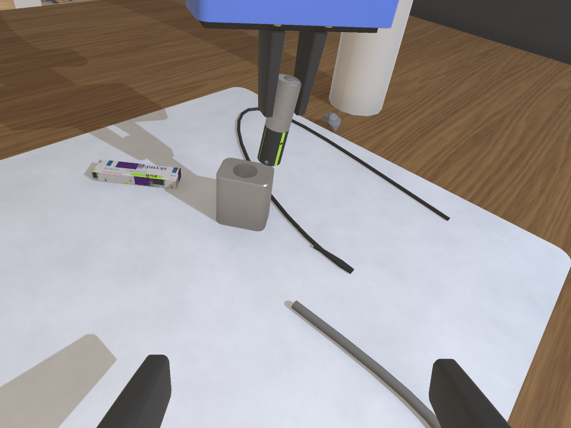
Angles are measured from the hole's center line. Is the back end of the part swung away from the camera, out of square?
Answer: Yes

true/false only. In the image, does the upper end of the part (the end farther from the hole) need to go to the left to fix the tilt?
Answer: true

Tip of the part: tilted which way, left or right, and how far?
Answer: 7° to the left

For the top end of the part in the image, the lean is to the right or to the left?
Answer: right

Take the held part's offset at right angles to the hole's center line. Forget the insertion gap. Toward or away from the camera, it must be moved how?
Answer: Away from the camera

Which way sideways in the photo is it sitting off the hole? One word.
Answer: right

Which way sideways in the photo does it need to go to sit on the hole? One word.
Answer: left
